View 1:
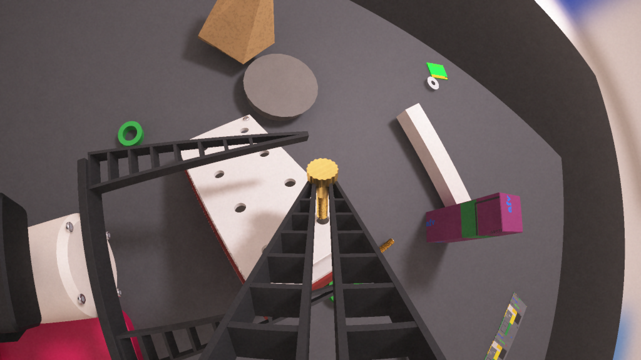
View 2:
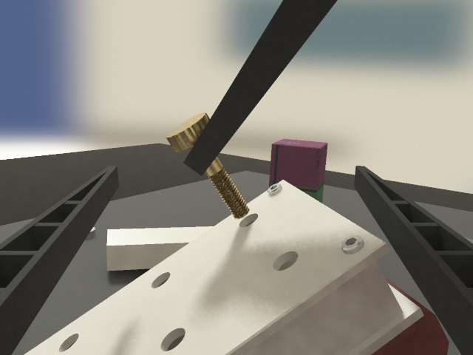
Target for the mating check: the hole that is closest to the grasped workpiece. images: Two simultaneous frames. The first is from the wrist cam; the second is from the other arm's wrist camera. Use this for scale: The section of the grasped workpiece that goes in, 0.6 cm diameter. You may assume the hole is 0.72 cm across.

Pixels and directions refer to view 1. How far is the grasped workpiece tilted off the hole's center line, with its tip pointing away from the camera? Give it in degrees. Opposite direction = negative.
0
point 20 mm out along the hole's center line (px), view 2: [217, 171]
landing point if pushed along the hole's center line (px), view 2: [246, 221]
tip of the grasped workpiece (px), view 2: [242, 214]
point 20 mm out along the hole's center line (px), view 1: [322, 195]
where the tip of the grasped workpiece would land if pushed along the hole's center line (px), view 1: [322, 218]
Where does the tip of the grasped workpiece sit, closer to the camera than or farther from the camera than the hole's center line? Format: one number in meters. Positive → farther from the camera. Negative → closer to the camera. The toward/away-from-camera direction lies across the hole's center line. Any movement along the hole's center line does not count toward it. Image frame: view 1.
0.0005
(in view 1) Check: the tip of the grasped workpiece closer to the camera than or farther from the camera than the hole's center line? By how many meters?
farther, 0.0005 m
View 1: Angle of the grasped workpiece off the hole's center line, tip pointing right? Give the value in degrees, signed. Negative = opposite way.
0
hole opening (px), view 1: [322, 219]
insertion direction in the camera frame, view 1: [0.00, 0.69, 0.72]
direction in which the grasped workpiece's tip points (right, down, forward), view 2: [0.50, 0.81, 0.31]
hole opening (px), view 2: [248, 220]
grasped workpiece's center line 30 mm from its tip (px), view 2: [193, 137]
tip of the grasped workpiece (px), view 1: [322, 215]
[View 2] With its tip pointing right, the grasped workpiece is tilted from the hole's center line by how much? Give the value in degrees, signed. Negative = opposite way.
0
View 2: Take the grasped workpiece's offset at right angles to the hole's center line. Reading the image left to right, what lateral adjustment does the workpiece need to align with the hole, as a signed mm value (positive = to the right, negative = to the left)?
+0.6 mm
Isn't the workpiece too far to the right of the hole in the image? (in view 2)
No
